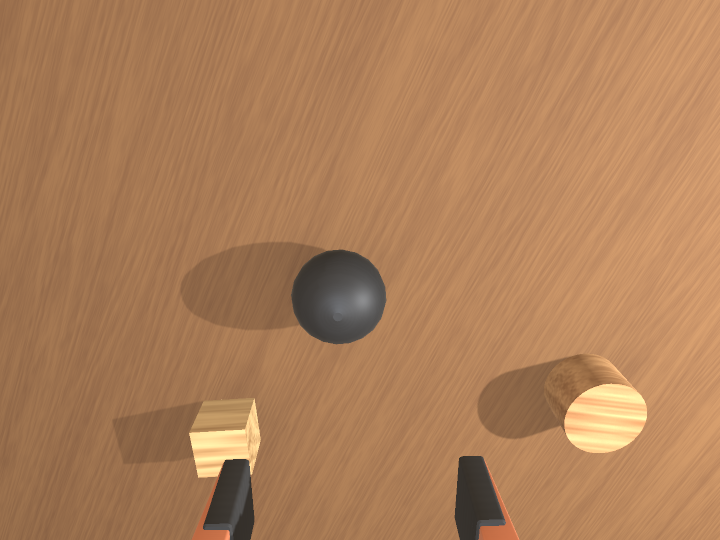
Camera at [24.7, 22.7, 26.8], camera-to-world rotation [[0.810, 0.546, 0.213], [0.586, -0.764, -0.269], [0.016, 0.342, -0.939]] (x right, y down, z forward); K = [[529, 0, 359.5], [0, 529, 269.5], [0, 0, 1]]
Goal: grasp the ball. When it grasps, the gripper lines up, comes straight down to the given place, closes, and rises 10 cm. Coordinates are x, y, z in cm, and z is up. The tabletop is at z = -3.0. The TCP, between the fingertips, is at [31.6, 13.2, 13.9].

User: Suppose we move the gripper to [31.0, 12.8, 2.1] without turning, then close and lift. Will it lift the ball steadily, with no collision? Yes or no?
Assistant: No
